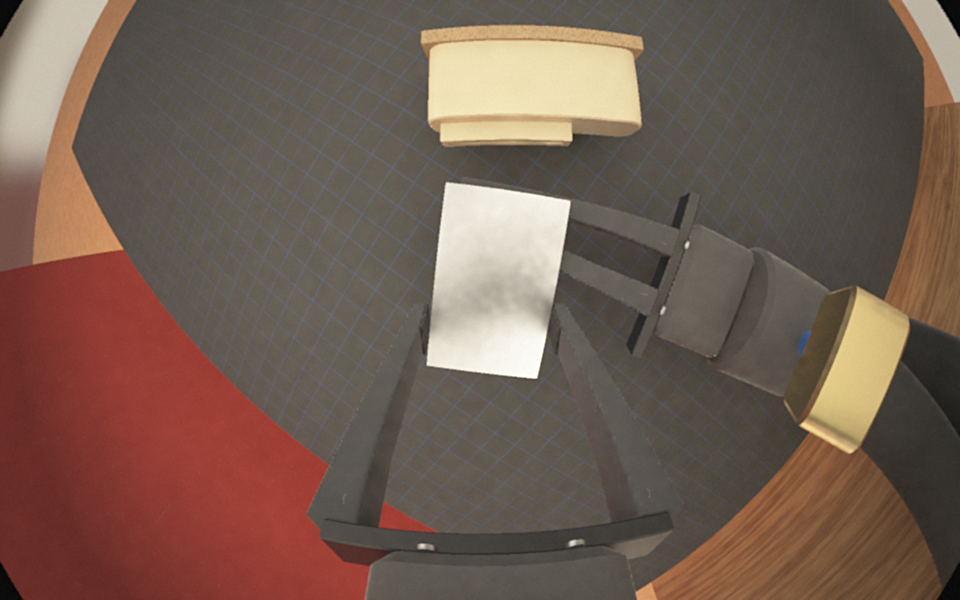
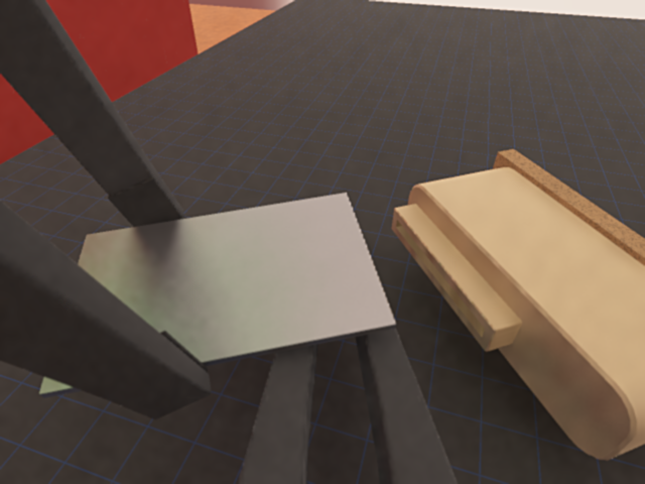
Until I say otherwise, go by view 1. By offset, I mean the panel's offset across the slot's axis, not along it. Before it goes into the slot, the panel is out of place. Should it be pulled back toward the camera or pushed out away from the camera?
Pushed out

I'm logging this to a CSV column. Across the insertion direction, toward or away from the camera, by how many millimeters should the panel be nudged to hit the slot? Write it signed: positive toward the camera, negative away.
-18.3

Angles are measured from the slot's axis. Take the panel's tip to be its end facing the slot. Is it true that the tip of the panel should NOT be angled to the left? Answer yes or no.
no

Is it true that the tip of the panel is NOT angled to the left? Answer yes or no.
yes

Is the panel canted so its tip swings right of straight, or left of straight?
Right

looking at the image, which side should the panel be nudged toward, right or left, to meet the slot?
left

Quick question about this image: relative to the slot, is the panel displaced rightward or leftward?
It's displaced rightward.

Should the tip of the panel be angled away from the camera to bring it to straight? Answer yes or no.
yes

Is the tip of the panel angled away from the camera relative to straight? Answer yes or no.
no

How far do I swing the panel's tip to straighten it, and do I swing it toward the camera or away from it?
4°, away from the camera
